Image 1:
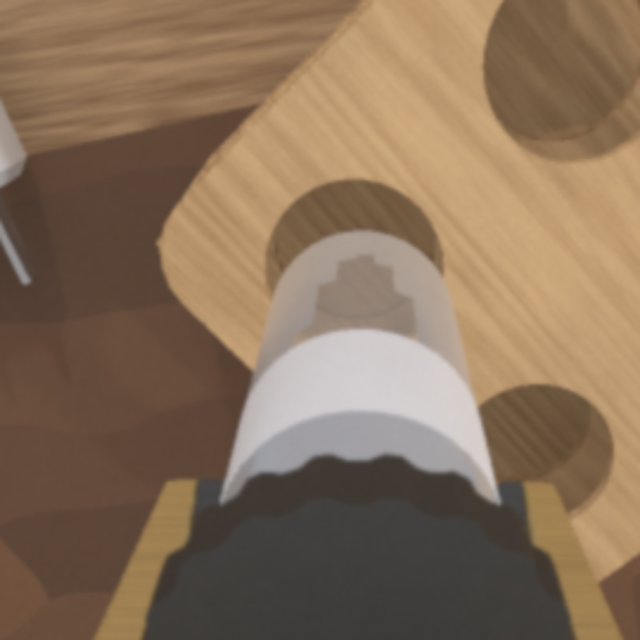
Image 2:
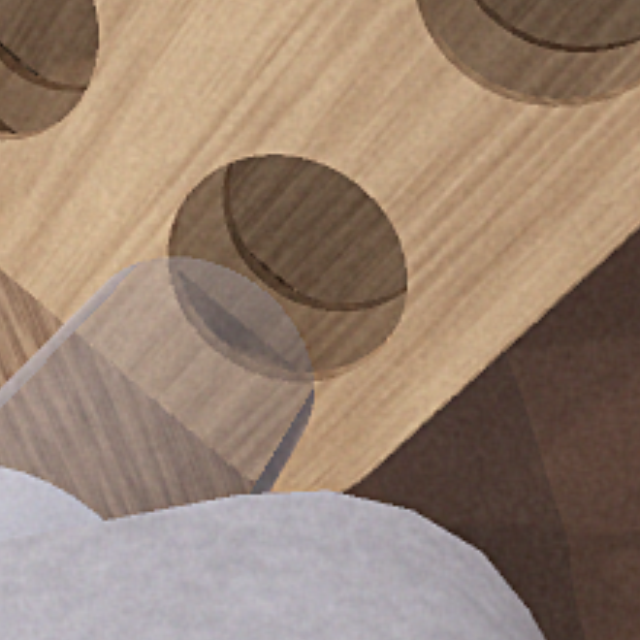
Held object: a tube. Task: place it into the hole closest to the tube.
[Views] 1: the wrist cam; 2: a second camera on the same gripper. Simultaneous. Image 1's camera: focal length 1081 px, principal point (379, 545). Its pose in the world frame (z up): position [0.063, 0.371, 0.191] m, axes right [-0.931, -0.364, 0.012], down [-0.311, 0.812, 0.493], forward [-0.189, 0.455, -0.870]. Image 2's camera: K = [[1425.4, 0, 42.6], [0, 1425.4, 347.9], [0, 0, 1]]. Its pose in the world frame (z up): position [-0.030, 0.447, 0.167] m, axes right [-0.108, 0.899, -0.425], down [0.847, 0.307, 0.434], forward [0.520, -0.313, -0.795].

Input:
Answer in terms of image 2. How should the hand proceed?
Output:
It's lined up and straight, so guide it straight in.
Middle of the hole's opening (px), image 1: (354, 271)
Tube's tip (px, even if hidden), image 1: (362, 322)
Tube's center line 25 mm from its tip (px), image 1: (361, 387)
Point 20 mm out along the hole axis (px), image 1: (353, 309)
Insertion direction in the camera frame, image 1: [-0.01, -0.49, 0.87]
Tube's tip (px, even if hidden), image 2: (194, 368)
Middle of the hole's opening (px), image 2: (283, 272)
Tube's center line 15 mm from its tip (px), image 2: (141, 438)
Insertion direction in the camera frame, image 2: [0.42, -0.43, 0.79]
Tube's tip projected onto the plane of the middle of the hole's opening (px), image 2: (275, 262)
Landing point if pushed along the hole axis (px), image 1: (362, 267)
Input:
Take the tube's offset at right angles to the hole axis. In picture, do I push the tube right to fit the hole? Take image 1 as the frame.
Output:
No
